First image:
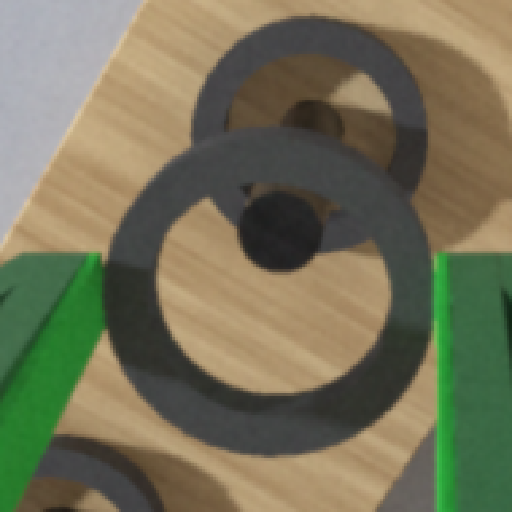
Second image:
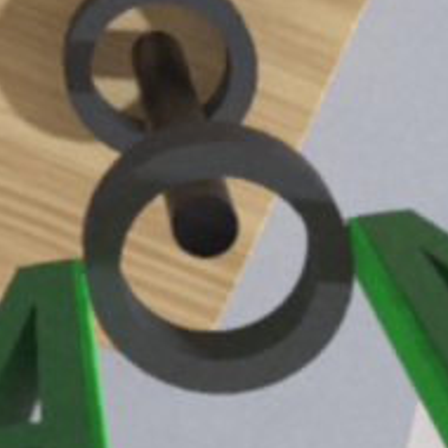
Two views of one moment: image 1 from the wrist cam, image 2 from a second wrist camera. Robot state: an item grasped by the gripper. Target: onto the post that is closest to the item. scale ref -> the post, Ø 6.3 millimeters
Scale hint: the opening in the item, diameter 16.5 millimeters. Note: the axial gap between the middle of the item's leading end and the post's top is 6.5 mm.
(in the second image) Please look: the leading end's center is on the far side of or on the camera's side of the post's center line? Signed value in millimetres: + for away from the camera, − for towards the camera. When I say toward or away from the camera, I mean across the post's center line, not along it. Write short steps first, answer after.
The second image: leading end at (211, 242), post at (205, 227)
The first image: leading end at (274, 283), post at (279, 233)
Let g be the gap along the axis, d the offset away from the second image's camera, and s the offset to the right in the second image
s ≈ 0.1 mm
In the second image it looks 1.3 mm out along the axis: 0.48 g + 0.88 d = 1.3
In the first image it looks 3.5 mm out along the axis: 0.25 g - 0.88 d + 0.4 s = 3.5
Solving: g = 6.5 mm, d = -2.1 mm
Answer: -2.1
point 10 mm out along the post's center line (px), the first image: (268, 268)
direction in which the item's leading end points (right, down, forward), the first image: [-0.01, -0.26, 0.96]
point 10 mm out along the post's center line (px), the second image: (221, 285)
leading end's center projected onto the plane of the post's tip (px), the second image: (200, 206)
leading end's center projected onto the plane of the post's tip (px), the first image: (281, 259)
